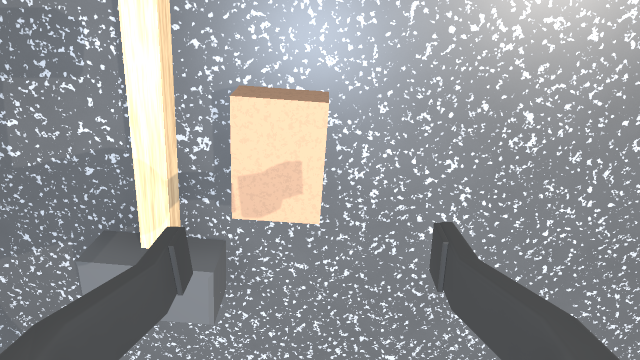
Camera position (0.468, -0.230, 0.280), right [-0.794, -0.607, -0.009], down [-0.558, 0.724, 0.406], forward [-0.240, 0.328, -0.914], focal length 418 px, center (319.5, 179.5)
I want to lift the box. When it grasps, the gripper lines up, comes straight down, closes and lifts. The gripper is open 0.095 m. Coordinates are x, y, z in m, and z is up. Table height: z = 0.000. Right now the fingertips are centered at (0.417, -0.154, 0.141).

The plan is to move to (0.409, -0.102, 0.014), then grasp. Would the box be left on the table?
No
